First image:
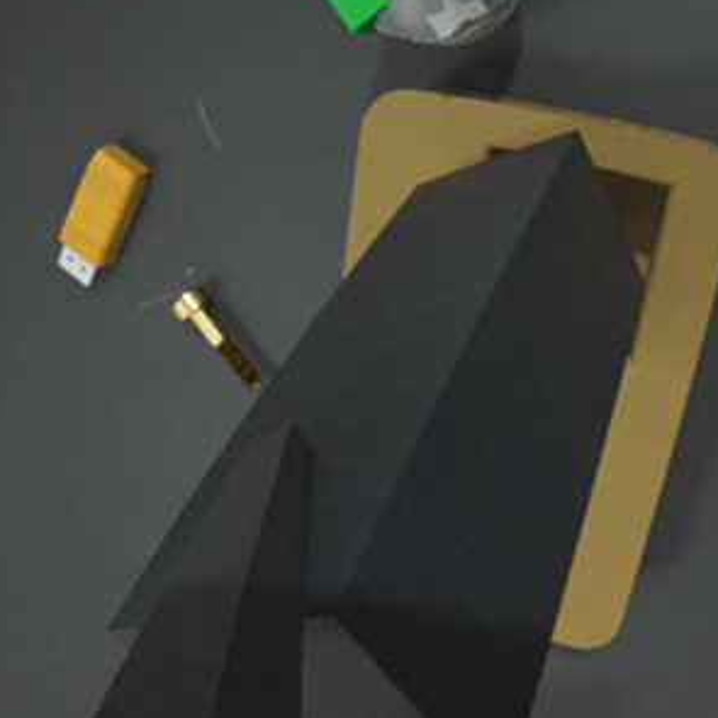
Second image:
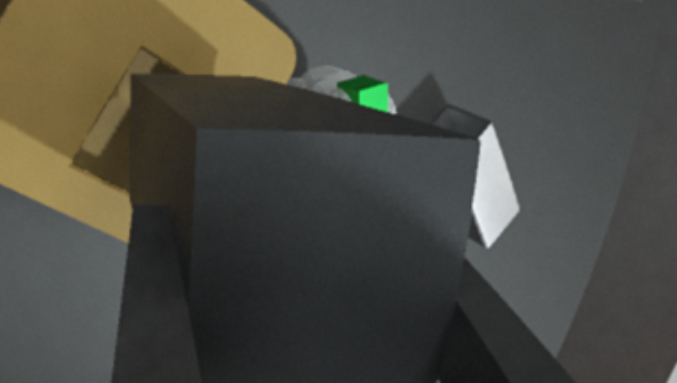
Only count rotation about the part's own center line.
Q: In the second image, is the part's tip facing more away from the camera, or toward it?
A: away
